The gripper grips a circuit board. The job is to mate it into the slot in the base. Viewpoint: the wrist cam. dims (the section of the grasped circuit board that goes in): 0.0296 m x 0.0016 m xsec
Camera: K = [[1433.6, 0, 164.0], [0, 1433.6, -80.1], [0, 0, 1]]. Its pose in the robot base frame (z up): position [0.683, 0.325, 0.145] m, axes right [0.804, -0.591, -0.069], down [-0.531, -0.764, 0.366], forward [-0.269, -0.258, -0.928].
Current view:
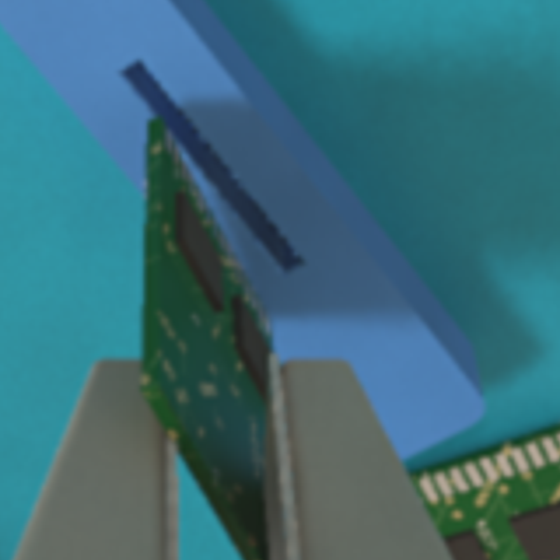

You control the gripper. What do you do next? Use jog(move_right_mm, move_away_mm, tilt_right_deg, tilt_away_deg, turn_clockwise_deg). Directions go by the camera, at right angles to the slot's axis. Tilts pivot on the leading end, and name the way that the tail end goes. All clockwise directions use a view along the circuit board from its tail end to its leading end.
jog(0.0, -5.5, -4, -2, -12)
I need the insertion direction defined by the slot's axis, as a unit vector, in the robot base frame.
[0.00, 0.00, -1.00]
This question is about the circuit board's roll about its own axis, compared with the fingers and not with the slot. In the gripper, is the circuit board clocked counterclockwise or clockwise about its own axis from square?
counterclockwise
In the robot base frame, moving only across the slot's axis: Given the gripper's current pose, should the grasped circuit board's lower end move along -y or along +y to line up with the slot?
+y
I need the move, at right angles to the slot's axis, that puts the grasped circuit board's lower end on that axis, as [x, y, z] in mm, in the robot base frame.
[3.5, 4.3, 0.0]
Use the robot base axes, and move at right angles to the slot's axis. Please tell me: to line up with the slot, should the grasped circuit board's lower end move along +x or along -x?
+x
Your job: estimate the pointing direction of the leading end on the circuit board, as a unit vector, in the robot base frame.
[-0.03, 0.07, -1.00]
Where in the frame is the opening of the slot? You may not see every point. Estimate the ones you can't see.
(214, 170)
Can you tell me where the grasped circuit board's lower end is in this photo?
(210, 222)
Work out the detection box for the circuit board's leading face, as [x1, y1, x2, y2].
[146, 114, 270, 324]
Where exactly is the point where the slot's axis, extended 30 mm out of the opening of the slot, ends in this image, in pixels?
(201, 347)
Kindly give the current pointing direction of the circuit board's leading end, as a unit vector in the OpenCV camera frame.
[0.00, -0.40, 0.92]
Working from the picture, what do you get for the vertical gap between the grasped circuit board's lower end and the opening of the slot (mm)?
2 mm
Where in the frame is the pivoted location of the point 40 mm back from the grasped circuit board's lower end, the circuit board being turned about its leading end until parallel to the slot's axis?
(192, 493)
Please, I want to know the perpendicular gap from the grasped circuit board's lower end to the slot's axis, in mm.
6 mm
